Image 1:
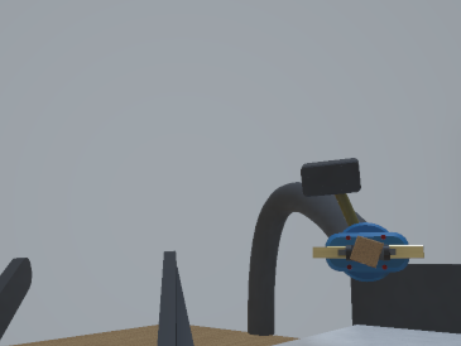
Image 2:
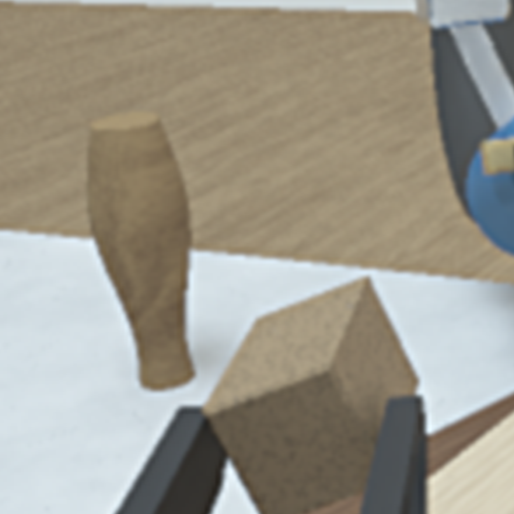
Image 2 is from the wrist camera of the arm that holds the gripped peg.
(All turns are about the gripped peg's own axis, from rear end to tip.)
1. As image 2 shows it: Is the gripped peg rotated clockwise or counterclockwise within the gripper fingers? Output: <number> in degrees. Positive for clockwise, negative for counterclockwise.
-20

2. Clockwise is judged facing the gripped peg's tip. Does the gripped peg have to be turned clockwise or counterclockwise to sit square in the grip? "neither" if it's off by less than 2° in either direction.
Counterclockwise

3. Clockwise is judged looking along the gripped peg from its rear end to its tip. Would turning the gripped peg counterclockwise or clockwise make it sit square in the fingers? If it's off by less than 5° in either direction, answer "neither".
Clockwise

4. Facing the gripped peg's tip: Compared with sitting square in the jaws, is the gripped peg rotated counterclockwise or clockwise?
Clockwise

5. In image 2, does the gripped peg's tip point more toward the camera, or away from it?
Away
